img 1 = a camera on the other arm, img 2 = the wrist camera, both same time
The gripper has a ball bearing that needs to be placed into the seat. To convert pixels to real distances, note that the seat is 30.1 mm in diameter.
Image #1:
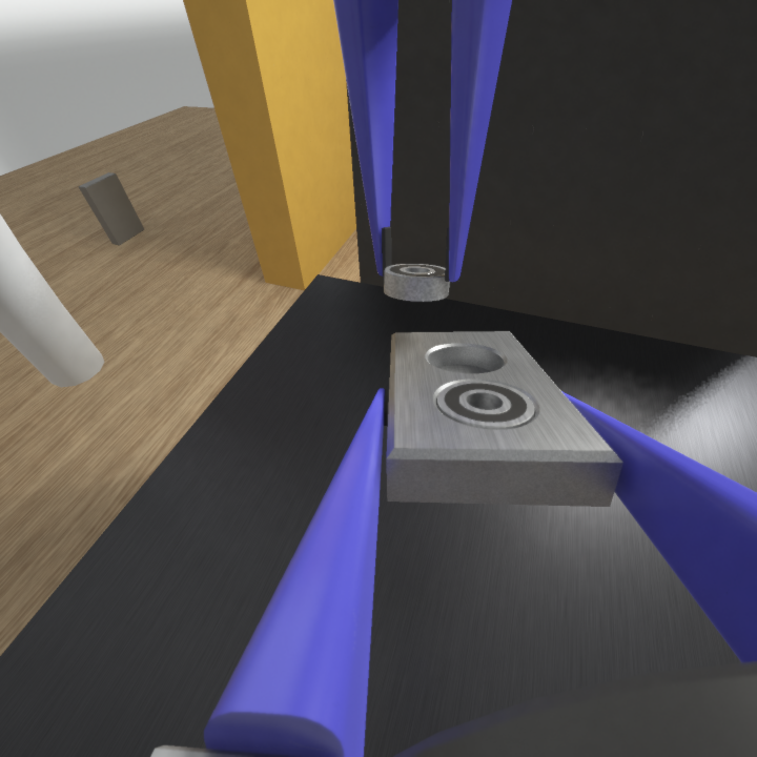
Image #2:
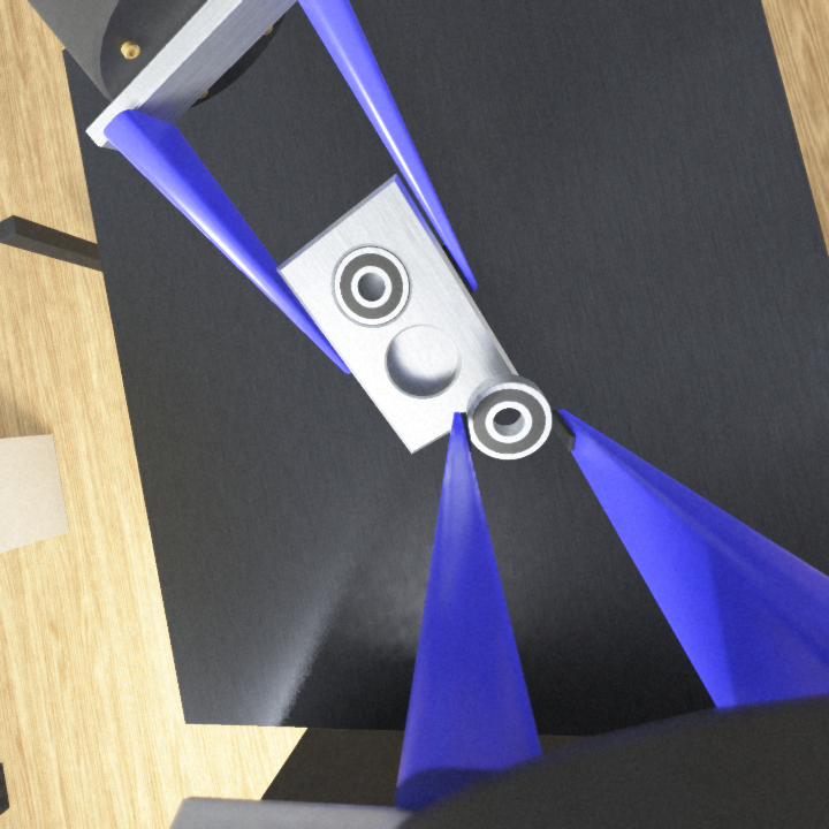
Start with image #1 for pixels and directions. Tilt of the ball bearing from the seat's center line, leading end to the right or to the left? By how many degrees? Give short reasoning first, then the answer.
Leading end at (415, 292)
10 mm back along its center line: (417, 270)
If it were straight, that would be at (416, 269)
The difference has a component of 1.4 px to the right
At about 2.25 px/mm, that's 1.4 / 2.25 = 0.6 mm
Its rear end leans asin(0.6 / 10) = 3° that way, so its leading end points to the left
Final answer: Left, 3 degrees

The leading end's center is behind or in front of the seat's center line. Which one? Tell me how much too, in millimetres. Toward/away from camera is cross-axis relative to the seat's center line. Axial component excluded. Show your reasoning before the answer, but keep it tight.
Image #1: leading end at (415, 292), seat at (465, 356)
Image #2: leading end at (505, 411), seat at (422, 362)
Let g be the gap along the axis, d the offset away from image #1's camera, and s the offset to the right in image #1
s ≈ -22.0 mm
In image #1 it looks 28.1 mm out along the axis: 0.93 g + 0.38 d + 0.03 s = 28.1
In image #2 it looks 15.9 mm out along the axis: 0.26 g + 0.83 d + 0.5 s = 15.9
Solving: g = 20.3 mm, d = 26.1 mm
Final answer: Behind, 26.1 mm

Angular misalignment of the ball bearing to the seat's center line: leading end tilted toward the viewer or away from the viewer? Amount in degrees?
Away, 2 degrees
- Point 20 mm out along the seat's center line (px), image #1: (468, 308)
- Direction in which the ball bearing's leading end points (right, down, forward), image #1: [-0.02, 0.89, 0.45]
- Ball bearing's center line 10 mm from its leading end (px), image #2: (508, 422)
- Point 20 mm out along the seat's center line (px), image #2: (421, 377)
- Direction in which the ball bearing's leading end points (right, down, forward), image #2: [0.14, -0.35, 0.93]
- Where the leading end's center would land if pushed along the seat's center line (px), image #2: (497, 393)
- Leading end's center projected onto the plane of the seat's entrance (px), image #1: (415, 334)

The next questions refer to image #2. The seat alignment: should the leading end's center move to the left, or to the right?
Left

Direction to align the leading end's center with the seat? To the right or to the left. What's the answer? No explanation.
Left
